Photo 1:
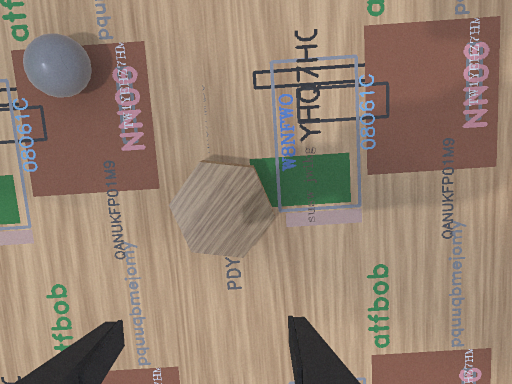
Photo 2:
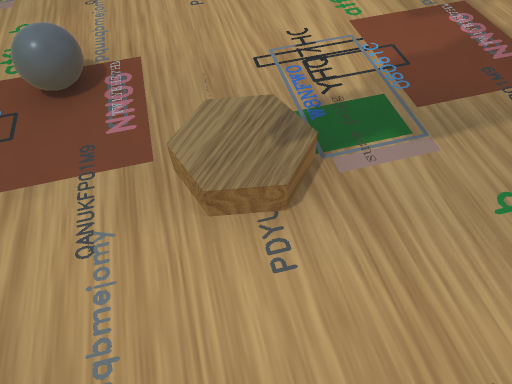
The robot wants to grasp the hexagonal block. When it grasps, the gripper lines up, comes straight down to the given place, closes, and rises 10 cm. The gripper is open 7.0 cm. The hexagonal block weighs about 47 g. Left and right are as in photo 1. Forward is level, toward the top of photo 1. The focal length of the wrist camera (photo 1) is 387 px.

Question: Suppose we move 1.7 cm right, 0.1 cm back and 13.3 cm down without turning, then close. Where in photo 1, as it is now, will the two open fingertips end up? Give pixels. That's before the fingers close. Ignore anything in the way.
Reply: [205, 244] and [297, 242]

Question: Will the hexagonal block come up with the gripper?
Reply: No.

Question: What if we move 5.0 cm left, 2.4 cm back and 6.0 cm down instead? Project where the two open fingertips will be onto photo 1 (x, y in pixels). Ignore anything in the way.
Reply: [77, 318] and [195, 315]
